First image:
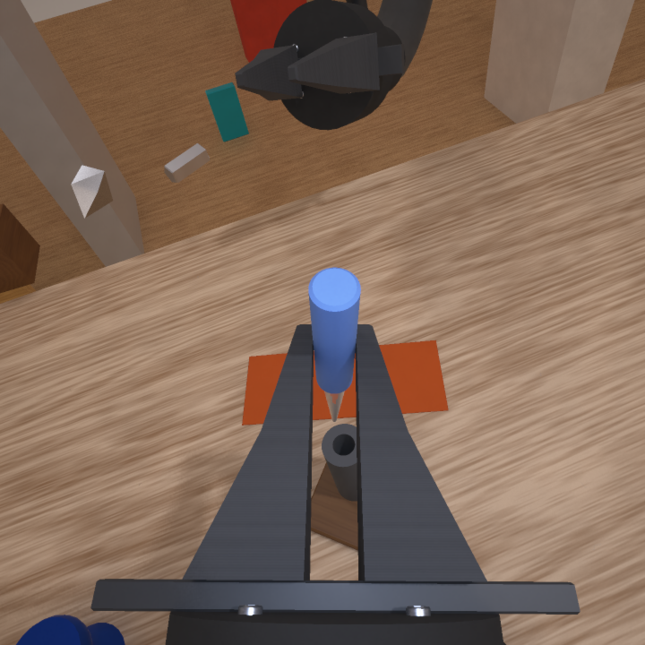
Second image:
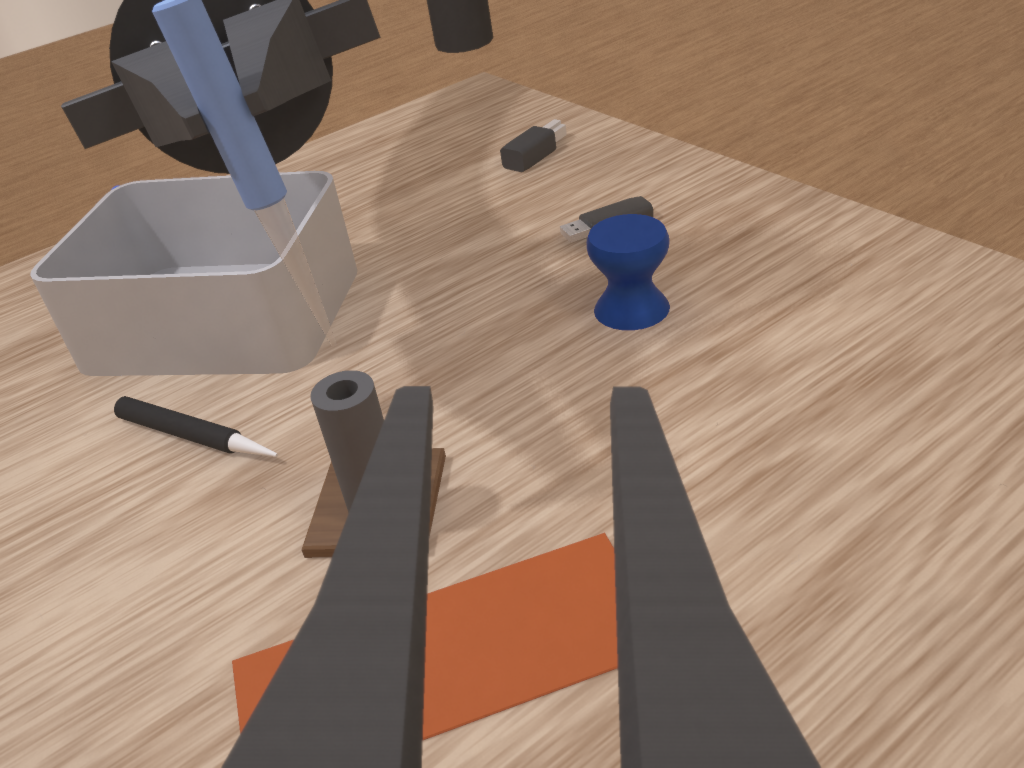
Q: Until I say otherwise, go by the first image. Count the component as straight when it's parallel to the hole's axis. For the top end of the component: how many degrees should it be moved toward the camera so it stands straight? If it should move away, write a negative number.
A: -10°
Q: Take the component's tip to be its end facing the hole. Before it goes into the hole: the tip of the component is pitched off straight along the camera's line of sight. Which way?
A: Away from the lens
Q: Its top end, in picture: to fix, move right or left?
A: left
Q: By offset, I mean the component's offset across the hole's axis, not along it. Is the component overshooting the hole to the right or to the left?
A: left
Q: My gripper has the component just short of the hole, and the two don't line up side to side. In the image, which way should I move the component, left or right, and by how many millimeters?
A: Right, 0.8 mm
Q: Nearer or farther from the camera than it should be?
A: farther
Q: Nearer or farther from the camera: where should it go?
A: nearer
